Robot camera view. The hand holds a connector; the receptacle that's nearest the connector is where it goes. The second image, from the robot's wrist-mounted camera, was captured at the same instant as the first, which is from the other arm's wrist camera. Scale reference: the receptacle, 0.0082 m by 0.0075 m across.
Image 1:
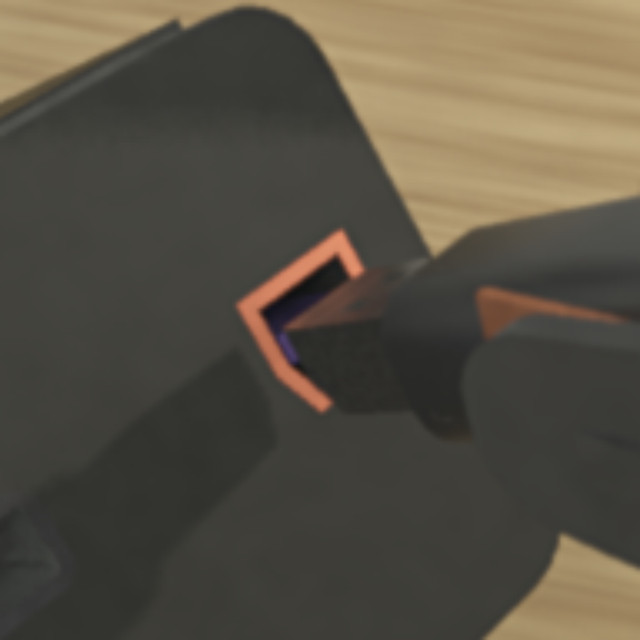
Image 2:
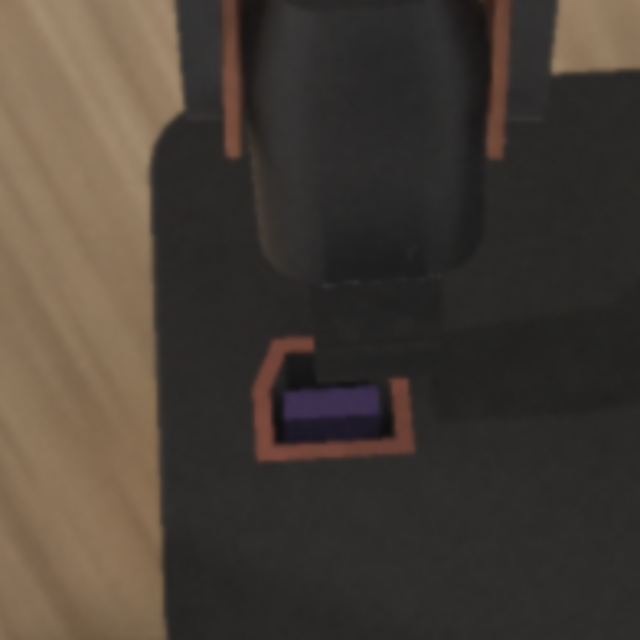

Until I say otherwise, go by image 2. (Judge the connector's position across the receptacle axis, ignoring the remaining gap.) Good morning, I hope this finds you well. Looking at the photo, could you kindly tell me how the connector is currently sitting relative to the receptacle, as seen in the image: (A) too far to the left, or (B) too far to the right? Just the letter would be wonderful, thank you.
B
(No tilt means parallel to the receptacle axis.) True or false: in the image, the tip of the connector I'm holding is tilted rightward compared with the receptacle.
True
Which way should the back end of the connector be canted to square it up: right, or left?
It should be canted right.
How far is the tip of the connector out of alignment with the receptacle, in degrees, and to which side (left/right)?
2 degrees, right
